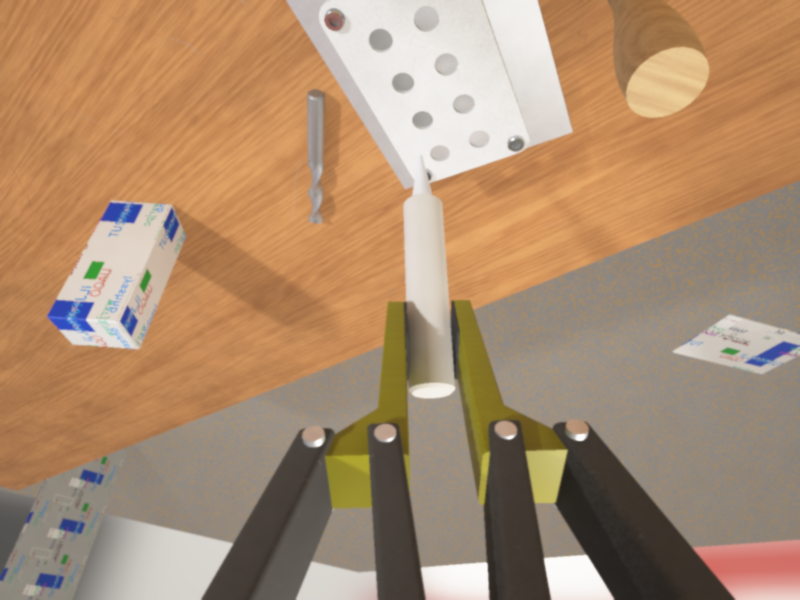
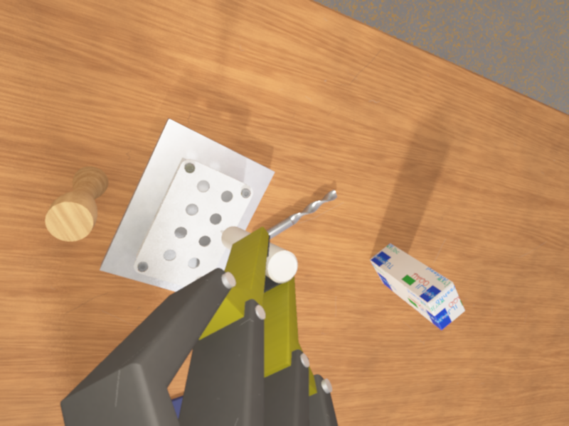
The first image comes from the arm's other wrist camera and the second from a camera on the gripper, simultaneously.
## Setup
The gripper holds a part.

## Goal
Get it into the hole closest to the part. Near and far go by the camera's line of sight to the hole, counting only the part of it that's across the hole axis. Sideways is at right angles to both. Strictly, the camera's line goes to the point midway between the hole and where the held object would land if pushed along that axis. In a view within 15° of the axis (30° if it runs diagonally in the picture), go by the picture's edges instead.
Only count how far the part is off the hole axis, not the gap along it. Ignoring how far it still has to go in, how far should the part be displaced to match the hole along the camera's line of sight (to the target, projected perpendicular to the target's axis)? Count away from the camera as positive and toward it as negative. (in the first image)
+1 mm
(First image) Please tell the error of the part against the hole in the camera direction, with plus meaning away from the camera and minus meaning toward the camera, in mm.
-1 mm
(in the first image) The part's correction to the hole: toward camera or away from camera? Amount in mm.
Away from camera, 1 mm.
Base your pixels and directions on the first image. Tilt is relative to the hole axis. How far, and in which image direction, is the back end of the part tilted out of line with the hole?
5° to the right
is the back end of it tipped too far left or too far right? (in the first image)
right
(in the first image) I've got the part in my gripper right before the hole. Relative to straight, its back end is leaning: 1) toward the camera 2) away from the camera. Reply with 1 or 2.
2
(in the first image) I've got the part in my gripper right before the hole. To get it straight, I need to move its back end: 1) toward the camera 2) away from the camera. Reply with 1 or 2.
1
